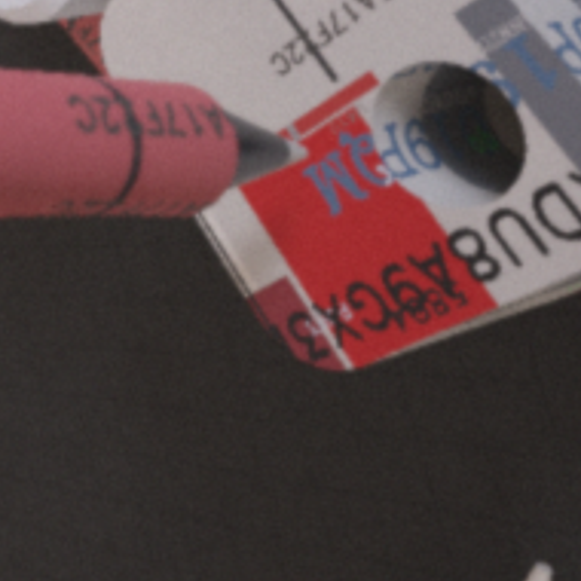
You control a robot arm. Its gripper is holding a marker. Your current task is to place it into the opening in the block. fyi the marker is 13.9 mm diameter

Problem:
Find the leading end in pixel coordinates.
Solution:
(301, 152)
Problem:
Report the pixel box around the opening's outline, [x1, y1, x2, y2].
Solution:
[371, 61, 526, 208]
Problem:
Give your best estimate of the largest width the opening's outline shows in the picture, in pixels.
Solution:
165 px
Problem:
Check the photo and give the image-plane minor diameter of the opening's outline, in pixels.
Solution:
137 px
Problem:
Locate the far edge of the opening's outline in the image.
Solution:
(376, 150)
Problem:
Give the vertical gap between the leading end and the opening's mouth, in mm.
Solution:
6 mm
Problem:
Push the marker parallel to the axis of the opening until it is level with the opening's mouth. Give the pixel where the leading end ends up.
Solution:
(336, 144)
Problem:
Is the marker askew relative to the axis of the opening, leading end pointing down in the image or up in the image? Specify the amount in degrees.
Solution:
Down, 8.8°
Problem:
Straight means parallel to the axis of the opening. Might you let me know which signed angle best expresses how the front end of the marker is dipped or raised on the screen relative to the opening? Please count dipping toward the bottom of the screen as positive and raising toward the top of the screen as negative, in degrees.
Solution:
+8.8°
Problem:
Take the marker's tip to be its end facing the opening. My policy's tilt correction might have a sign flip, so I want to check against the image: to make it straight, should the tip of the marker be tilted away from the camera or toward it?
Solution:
The tip should be tilted toward the camera.
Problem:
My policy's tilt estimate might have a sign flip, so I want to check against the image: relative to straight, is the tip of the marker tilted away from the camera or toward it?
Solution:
The tip is tilted away from the camera.
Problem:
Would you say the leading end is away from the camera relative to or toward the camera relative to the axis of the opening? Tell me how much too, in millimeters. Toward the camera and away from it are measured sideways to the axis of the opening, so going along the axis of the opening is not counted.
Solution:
Away, 12 mm
